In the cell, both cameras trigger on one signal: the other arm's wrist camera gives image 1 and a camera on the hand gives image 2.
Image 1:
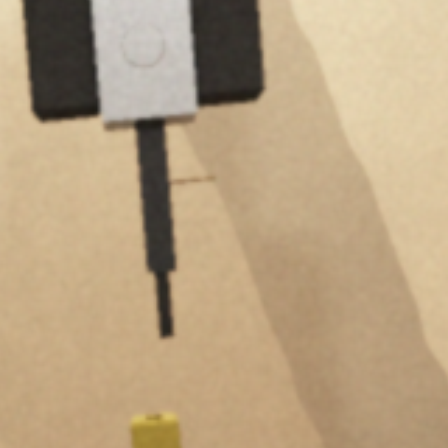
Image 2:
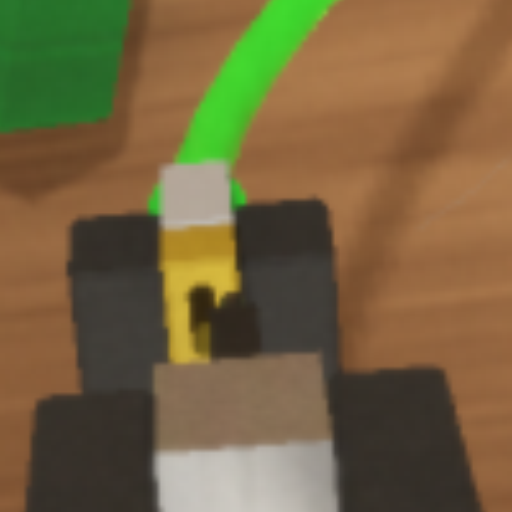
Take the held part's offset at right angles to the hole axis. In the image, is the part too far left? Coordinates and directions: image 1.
No

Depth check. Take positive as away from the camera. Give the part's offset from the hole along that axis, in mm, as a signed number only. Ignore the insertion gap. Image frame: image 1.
+2.4

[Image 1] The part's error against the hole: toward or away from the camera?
Away

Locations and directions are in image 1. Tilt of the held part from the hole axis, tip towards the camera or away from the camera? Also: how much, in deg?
Towards, 1°
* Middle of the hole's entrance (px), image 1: [154, 417]
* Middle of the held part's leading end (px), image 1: [166, 337]
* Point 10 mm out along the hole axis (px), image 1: [146, 321]
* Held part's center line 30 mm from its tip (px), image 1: [143, 44]
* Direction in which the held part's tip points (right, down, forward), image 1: [0.09, 0.99, 0.13]
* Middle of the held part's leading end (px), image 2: [234, 325]
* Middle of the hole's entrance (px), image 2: [203, 320]
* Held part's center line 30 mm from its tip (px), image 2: [248, 503]
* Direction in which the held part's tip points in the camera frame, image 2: [0.04, -0.34, 0.94]
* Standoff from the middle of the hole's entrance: 8.1 mm
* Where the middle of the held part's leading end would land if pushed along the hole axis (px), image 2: [230, 285]
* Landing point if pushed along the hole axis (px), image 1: [173, 413]

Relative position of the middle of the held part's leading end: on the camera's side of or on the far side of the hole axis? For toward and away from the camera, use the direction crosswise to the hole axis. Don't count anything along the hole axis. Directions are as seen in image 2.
Camera's side

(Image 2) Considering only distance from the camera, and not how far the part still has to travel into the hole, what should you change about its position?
Move it farther from the camera

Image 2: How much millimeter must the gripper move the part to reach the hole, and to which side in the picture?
2.0 mm to the left

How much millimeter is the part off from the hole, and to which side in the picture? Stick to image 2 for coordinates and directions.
2.0 mm to the right
